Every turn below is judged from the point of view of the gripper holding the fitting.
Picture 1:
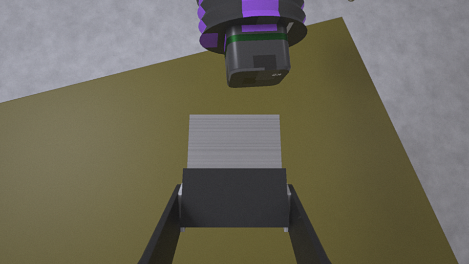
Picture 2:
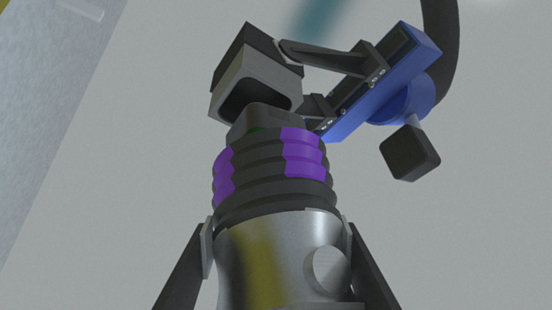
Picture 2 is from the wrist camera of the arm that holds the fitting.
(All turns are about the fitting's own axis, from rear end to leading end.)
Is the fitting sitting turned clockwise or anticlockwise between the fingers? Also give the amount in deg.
30 degrees clockwise
